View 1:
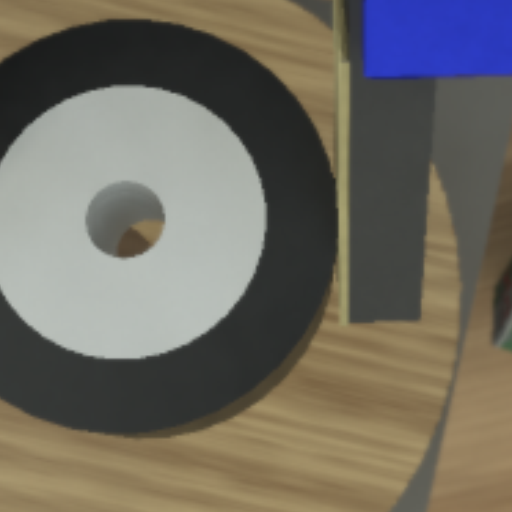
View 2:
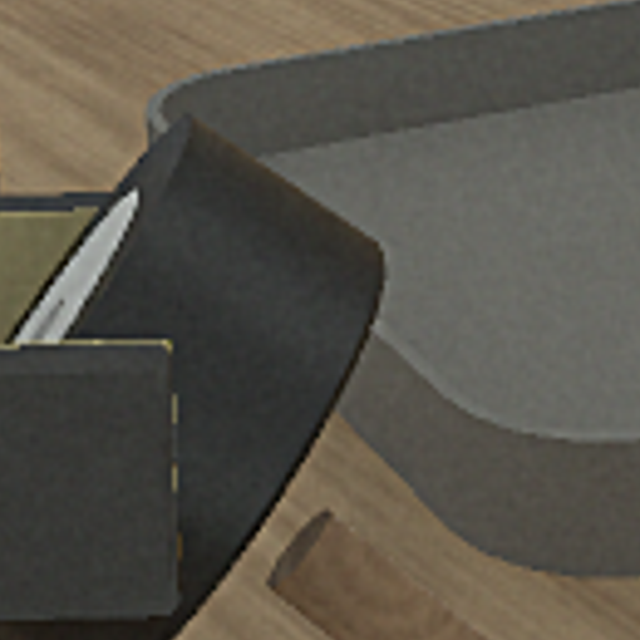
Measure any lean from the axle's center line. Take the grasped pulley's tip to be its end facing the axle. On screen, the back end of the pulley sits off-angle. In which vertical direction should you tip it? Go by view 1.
Down

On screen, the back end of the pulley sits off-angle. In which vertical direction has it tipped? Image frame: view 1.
Up

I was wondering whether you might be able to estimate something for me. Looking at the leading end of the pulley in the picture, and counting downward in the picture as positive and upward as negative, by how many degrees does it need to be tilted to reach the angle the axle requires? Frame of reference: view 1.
-5°

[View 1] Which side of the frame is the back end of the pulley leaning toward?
Left

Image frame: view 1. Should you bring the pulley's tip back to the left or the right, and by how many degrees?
The left, 2°

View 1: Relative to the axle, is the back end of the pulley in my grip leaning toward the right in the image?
No

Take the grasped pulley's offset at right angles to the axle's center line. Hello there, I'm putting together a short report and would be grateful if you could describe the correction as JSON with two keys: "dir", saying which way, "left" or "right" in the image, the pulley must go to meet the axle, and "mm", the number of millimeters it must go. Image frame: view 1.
{"dir": "left", "mm": 4}

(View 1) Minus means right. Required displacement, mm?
4 mm
